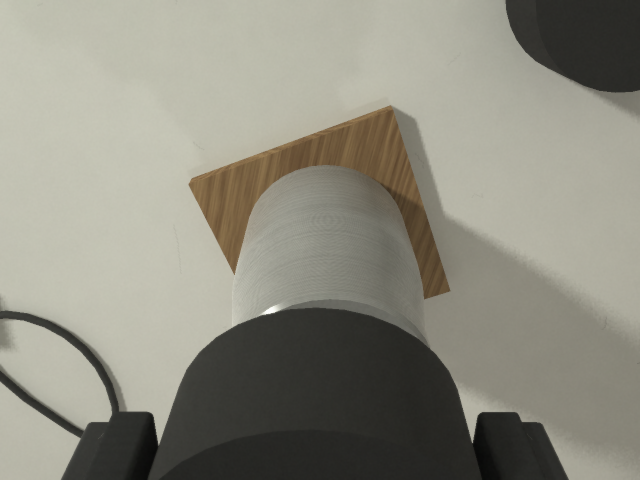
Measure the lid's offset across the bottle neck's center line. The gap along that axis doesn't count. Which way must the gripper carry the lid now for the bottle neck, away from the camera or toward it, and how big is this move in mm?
Away from the camera, 10.5 mm.

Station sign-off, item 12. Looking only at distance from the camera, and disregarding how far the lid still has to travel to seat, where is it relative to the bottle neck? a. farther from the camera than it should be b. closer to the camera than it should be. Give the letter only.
b

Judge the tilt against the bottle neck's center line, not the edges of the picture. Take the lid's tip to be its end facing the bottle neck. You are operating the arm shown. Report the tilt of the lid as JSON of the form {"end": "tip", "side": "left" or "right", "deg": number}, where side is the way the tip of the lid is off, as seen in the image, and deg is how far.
{"end": "tip", "side": "right", "deg": 2}

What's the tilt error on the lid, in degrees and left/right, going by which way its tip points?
2° right

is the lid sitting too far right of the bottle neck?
no

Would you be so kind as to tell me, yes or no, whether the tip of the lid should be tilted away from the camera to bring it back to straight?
Yes

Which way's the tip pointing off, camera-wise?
Toward the camera.
